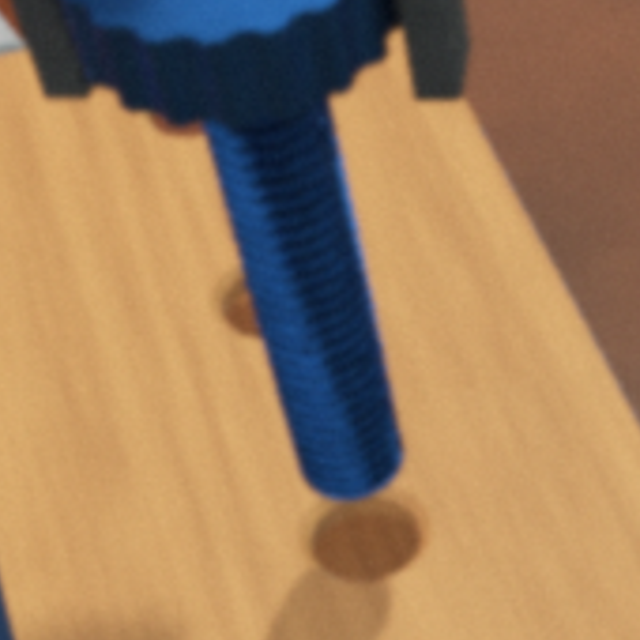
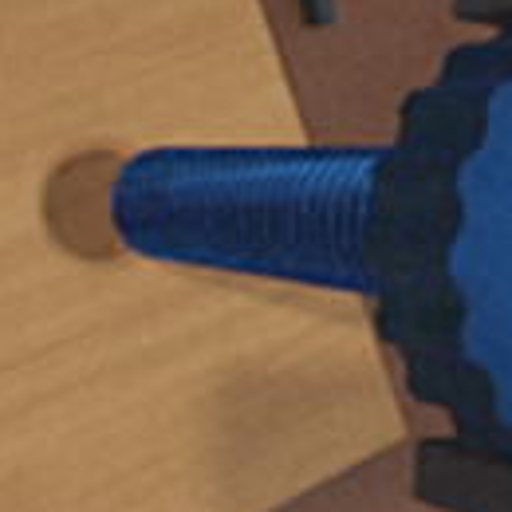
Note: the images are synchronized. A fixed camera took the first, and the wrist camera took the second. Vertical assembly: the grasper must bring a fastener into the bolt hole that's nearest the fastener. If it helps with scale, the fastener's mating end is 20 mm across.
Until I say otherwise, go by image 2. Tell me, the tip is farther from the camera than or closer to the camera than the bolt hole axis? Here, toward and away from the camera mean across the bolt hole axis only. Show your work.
Image 2: tip at [161, 202], bolt hole at [102, 204]
Image 1: tip at [352, 461], bolt hole at [365, 532]
Let g be the gap along the axis, d the offset away from image 2's camera, and s the offset downward in image 2
s ≈ 0.5 mm
In image 2 it looks 9.8 mm out along the axis: 0.32 g + 0.95 d = 9.8
In image 1 it looks 13.1 mm out along the axis: 0.65 g - 0.76 d + 0.07 s = 13.1
Solving: g = 23.1 mm, d = 2.5 mm
So: Farther
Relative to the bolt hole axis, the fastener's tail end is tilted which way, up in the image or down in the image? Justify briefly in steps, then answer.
Tip at [161, 202]
50 mm back along its center line: [306, 215]
If it were straight, that would be at [290, 192]
The difference has a component of 23.7 px down in the image
At about 7.08 px/mm, that's 23.7 / 7.08 = 3.3 mm
Its tail end leans asin(3.3 / 50) = 4° that way, so its tip points up in the image
So: Down
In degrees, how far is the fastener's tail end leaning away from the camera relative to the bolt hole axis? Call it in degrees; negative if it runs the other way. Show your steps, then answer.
If it were straight, the fastener would be seen about 21° from end-on
It's seen about 24° from end-on
Its tail end leans 24 - 21 = 3° farther from the camera, so its tip points closer to the camera
So: 3
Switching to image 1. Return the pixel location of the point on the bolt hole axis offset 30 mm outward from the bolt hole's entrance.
[351, 425]
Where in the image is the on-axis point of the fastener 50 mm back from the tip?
[305, 270]
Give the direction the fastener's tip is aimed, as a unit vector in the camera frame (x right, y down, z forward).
[0.05, 0.63, 0.78]
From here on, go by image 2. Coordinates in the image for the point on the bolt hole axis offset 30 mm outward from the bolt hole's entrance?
[162, 199]
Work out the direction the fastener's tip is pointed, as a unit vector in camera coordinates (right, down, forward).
[-0.55, 0.01, 0.84]
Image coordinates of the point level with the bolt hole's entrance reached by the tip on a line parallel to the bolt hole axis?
[115, 206]
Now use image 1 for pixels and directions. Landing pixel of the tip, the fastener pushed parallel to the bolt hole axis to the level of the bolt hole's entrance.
[362, 542]
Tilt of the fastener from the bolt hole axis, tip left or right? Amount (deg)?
Right, 4°
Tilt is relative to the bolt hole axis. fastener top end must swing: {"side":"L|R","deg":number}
{"side":"R","deg":4}
